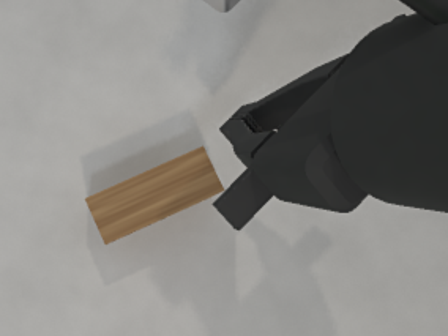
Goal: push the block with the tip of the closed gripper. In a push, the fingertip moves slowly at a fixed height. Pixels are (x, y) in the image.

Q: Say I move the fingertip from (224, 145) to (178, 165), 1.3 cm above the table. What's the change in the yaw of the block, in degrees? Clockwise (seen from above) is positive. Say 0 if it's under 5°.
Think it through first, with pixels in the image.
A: In the image, it goes mostly left.
The center of mass is at (151, 198).
The push's line passes above the center of mass.
Pushing left, above the center of mass, turns it counterclockwise.
Answer: -7
